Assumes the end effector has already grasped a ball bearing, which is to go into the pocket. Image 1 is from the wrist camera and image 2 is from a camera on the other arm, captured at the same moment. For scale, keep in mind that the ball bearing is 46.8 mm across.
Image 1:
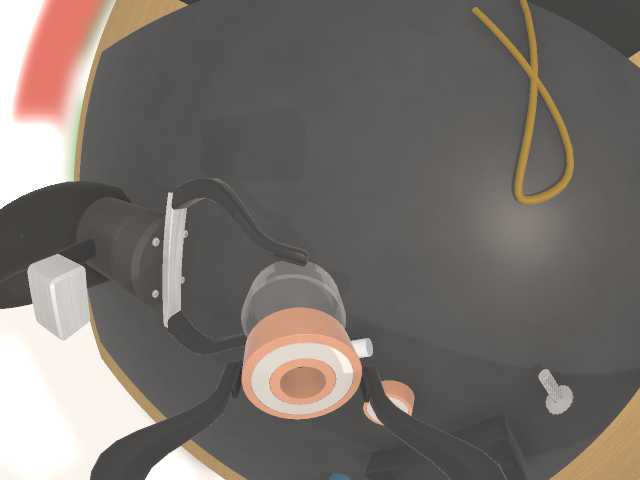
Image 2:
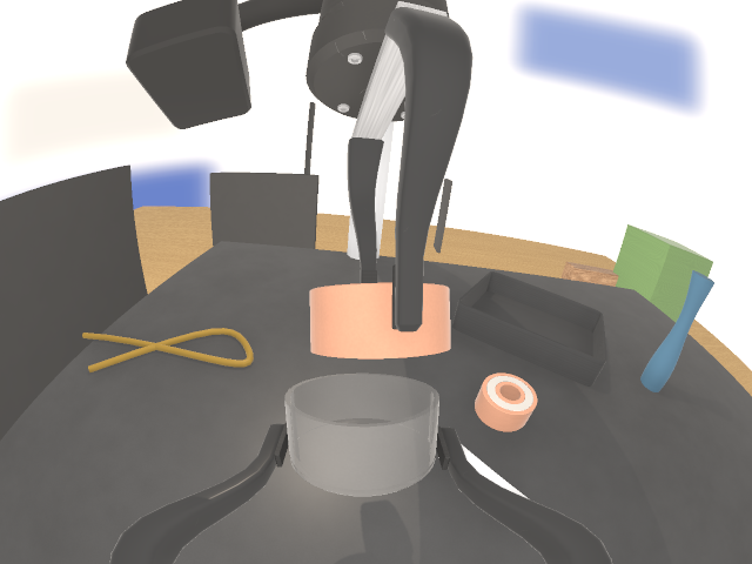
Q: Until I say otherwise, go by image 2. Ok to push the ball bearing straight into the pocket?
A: Not yet. Tilt the ball bearing's back end 5° toward the viewer, pivoting on its leading end. Shift the ball bearing 6.2 mm to the left and 3.6 mm toward the viewer. Then guide it straight in.
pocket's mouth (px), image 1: (293, 323)
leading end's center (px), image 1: (298, 353)
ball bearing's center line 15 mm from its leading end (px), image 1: (301, 375)
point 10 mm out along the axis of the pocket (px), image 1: (293, 334)
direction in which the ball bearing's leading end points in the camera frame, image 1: [-0.17, -0.22, 0.96]
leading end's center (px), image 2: (380, 349)
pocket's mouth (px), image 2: (362, 393)
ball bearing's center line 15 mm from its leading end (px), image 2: (379, 304)
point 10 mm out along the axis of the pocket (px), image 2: (361, 365)
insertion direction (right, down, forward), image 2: [0.00, 1.00, -0.02]
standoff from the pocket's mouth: 14.8 mm
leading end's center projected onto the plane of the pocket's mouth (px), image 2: (380, 390)
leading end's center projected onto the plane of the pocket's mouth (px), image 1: (298, 335)
